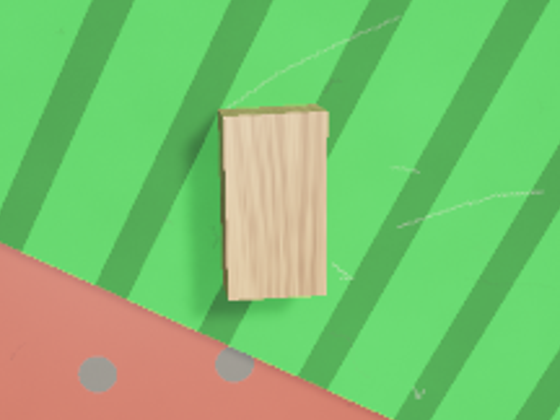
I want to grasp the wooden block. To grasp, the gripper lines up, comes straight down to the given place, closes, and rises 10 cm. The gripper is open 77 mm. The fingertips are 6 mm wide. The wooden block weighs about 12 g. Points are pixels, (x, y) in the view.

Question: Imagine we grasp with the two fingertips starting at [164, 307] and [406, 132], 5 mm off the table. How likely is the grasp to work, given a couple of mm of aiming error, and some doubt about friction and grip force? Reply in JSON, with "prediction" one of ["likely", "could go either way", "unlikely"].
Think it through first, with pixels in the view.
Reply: Way in: clear.
The fingers overlap it by 12 mm from their tips.
Width at the pads: 33 mm
Once gripped, the pads press on it about 15° from head-on.
Weight: about 12 g
Center of mass: [271, 202], 8 mm horizontally from the middle of where it's gripped
The pads can hold that.
Answer: {"prediction": "likely"}
